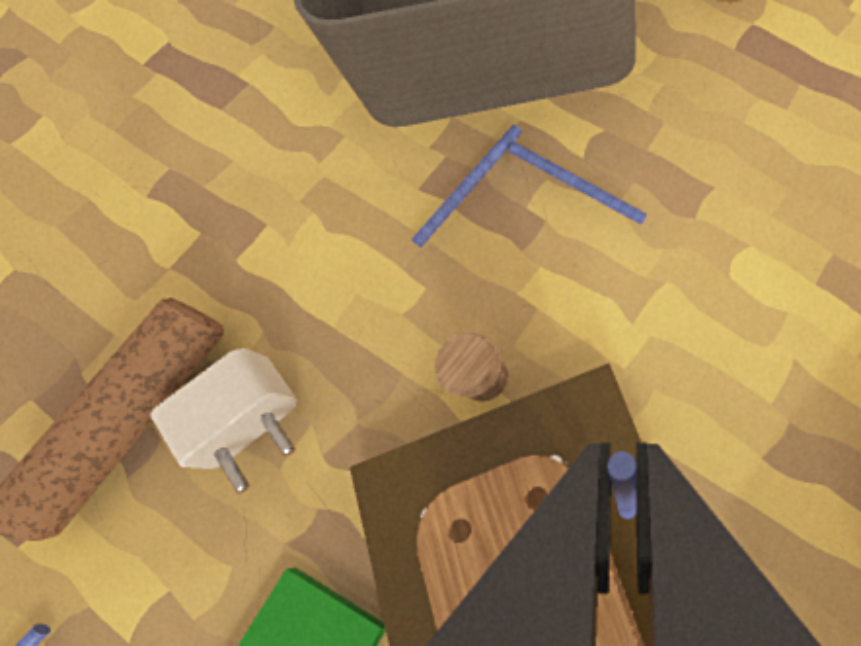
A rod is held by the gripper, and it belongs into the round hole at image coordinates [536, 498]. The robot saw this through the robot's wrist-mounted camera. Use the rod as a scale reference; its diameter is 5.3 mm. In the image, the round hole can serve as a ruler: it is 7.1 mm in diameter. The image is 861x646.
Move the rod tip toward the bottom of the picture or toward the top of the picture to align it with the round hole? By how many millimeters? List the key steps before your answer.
Leading end at (627, 509), round hole at (536, 498)
Gap along the axis ≈ 1.8 mm
Pushed straight in, it lands at (627, 509)
Its miss has a component of 11.2 px toward the bottom of the picture
Scale that way ≈ 3.47 px/mm
Offset = 11.2 / 3.47 = 3.2 mm
=> up, 3.2 mm
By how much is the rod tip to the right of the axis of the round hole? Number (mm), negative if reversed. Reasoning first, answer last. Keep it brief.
Leading end at (627, 509), round hole at (536, 498)
Gap along the axis ≈ 1.8 mm
Pushed straight in, it lands at (627, 509)
Its miss has a component of 91.4 px to the right
Scale that way ≈ 3.27 px/mm
Offset = 91.4 / 3.27 = 28.0 mm
=> +28.0
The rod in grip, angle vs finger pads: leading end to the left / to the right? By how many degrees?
right, 1°
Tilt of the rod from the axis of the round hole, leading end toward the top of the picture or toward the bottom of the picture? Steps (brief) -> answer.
Leading end at (627, 509)
50 mm back along its center line: (624, 482)
If it were straight, that would be at (620, 509)
The difference has a component of 27.2 px toward the top of the picture
At about 4.81 px/mm, that's 27.2 / 4.81 = 5.7 mm
Its rear end leans asin(5.7 / 50) = 7° that way, so its leading end points toward the bottom of the picture
=> down
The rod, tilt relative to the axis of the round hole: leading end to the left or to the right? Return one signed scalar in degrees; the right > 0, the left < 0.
-1
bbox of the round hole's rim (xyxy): [525, 486, 548, 510]
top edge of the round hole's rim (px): (537, 486)
